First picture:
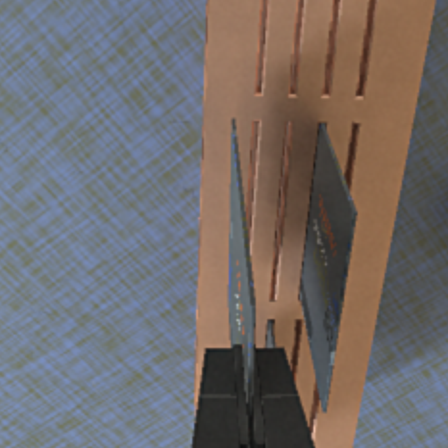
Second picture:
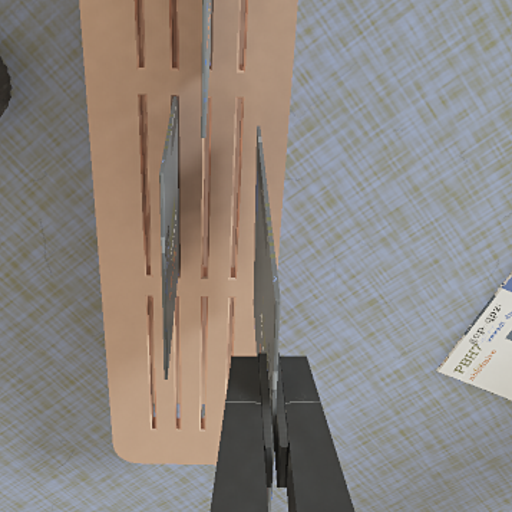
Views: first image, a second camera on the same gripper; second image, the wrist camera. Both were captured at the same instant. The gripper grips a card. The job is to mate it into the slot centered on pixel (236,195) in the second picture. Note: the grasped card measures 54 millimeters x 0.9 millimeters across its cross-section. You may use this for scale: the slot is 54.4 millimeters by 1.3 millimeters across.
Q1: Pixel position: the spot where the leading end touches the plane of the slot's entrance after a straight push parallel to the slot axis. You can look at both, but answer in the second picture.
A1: [255, 208]
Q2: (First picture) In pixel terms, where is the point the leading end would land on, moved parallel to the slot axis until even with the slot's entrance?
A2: [230, 203]
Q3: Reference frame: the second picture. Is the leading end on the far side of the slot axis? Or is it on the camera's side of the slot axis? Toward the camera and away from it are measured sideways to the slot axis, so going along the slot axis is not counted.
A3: far side
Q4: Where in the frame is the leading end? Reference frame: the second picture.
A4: [256, 221]
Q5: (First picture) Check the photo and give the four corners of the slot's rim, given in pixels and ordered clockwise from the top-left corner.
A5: [254, 125], [259, 125], [246, 296], [242, 296]
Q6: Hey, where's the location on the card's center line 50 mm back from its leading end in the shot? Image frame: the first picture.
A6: [239, 321]
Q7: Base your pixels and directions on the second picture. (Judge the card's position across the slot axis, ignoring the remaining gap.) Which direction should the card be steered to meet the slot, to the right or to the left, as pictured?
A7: It should be steered to the left.
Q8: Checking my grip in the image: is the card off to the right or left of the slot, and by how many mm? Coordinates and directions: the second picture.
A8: Right, 5.3 mm
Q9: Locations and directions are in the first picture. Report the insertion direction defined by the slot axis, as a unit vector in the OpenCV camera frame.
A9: [0.00, -0.57, 0.82]
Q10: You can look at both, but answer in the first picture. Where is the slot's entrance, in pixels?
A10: [250, 216]
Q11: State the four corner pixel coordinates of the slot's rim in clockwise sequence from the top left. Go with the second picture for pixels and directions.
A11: [237, 102], [242, 103], [235, 275], [230, 275]
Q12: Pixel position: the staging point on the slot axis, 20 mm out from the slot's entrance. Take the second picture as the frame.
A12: [237, 226]
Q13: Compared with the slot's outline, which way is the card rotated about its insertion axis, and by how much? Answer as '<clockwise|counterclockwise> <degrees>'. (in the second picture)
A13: counterclockwise 2
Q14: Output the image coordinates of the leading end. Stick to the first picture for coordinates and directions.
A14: [231, 216]
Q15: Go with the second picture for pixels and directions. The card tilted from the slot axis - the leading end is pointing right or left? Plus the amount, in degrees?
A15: 0 degrees
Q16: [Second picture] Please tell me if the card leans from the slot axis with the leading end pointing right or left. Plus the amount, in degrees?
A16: 0 degrees
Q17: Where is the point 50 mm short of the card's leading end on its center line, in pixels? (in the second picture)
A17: [264, 318]
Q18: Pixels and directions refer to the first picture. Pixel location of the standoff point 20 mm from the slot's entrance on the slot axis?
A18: [254, 251]
